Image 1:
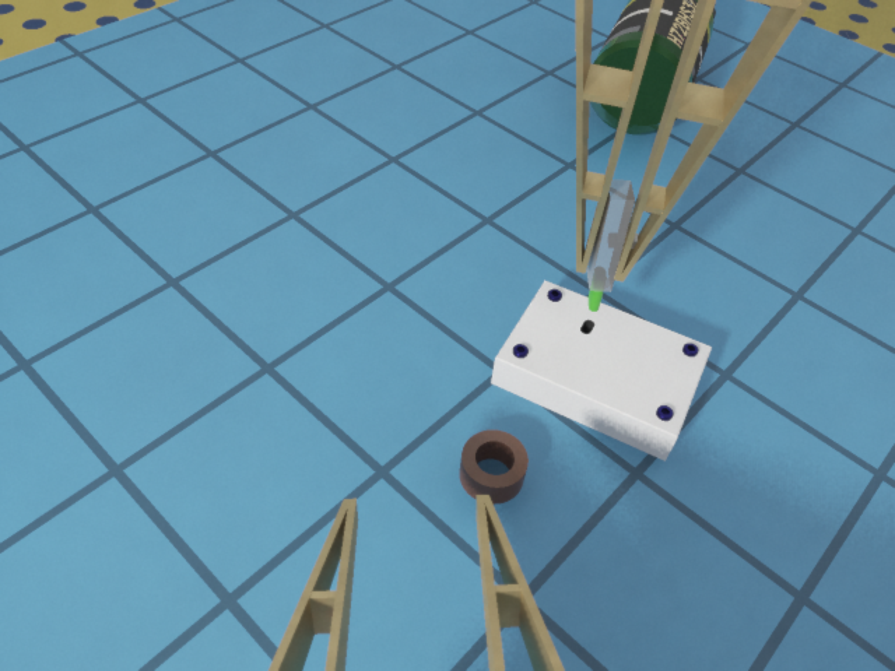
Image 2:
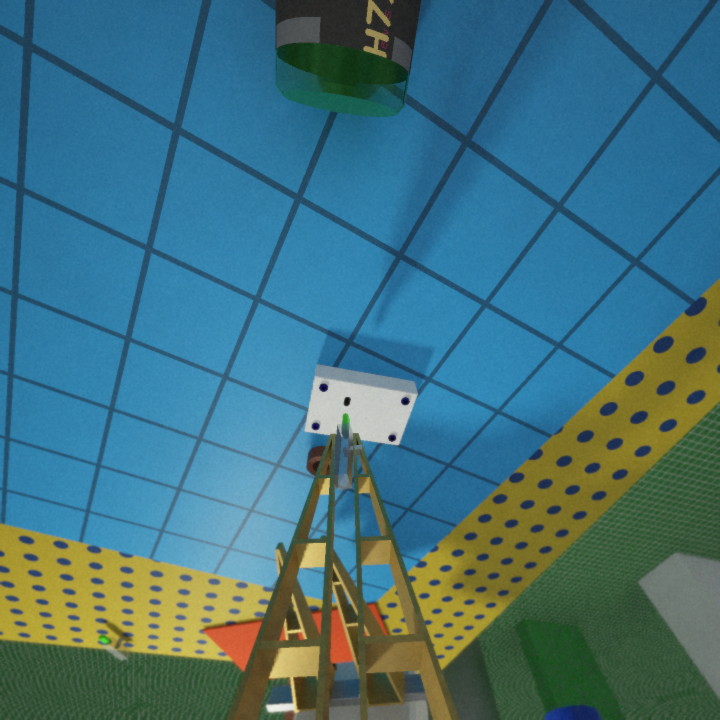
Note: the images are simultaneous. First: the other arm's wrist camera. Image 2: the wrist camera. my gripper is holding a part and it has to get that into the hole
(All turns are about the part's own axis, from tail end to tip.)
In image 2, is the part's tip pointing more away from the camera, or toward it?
Away

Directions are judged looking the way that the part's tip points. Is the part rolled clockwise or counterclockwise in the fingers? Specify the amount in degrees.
Counterclockwise, 12.6°
